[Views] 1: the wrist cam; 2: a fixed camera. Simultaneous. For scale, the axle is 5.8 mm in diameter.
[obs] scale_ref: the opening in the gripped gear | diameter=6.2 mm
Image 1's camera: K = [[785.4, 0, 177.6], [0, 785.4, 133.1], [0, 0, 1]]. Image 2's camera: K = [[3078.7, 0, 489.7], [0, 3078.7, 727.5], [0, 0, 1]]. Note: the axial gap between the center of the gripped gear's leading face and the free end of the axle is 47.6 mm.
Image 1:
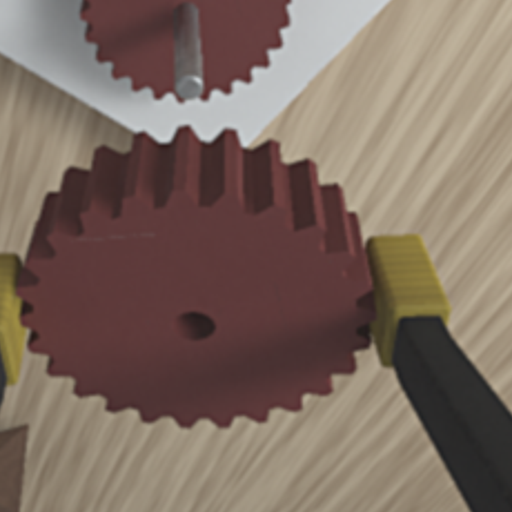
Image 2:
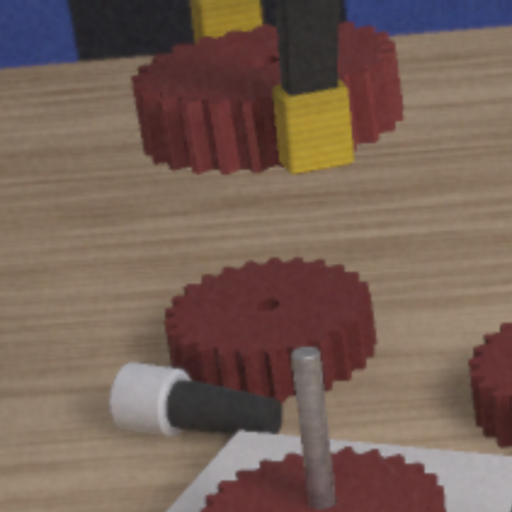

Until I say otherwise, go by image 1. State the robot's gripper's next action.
Tilt the gripped gear's back end 4° to the right, pivoting on its leading end. Move the gripped gear 1.4 mm toward the viewer. Then slide it straight on.
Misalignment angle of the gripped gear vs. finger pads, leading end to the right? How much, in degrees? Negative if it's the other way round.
+5
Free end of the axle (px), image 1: [189, 89]
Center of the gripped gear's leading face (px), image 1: [196, 256]
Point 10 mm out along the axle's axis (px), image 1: [190, 116]
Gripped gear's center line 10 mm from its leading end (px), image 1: [194, 306]
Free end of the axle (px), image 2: [305, 352]
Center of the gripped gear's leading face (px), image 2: [273, 129]
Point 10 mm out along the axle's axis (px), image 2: [300, 306]
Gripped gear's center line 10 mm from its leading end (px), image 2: [265, 79]
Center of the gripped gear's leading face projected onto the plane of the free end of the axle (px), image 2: [299, 353]
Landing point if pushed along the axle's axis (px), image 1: [189, 94]
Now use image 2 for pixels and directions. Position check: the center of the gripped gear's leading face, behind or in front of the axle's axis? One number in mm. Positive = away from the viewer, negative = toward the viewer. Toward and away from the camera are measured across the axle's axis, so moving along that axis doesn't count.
-0.5
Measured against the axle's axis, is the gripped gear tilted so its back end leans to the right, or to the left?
Left
